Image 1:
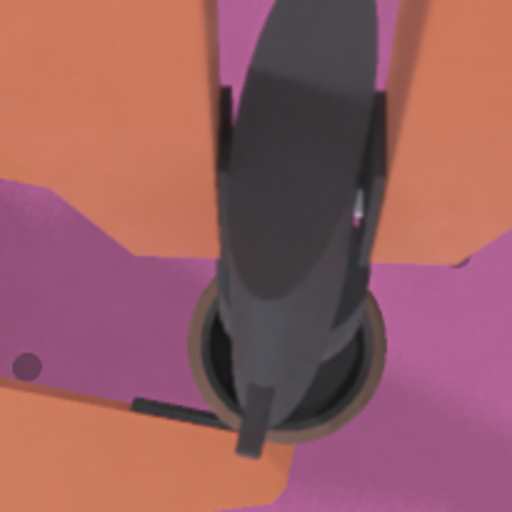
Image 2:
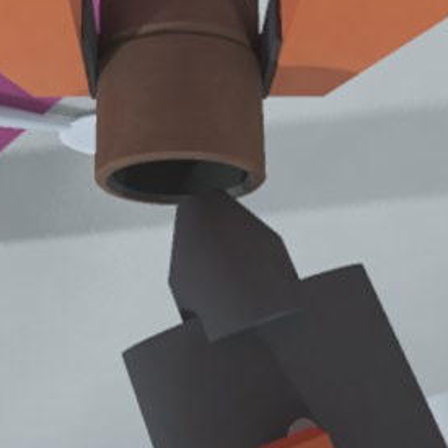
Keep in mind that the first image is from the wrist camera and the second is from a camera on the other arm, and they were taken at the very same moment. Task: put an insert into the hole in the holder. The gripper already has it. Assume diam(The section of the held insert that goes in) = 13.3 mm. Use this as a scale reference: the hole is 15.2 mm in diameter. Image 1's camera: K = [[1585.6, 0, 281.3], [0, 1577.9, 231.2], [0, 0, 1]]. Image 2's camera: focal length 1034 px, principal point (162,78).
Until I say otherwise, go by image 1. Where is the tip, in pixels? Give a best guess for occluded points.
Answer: (289,322)
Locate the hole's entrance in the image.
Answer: (287,345)
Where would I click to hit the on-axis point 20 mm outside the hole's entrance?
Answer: (291,359)
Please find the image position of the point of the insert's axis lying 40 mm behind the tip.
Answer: (301,152)
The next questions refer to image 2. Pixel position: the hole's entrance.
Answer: (180,182)
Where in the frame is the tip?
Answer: (200,201)
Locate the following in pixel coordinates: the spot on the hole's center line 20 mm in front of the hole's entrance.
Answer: (181,365)
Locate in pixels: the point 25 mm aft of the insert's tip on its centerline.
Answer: (289,420)
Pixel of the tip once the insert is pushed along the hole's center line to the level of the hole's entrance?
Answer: (200,181)
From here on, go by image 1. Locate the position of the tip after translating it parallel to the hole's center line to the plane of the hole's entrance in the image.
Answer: (288,321)
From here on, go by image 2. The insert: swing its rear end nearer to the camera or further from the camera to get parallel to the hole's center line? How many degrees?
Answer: further, 4°
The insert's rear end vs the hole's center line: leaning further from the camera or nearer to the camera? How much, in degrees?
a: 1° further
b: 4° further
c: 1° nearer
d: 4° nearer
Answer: d
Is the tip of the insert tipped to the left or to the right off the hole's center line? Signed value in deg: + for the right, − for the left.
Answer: -20
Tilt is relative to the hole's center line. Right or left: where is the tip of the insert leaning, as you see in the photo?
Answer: left
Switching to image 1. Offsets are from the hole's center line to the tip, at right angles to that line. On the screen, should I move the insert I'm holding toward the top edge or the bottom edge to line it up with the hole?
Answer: bottom
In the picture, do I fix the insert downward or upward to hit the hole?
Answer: Fix it downward in the picture.
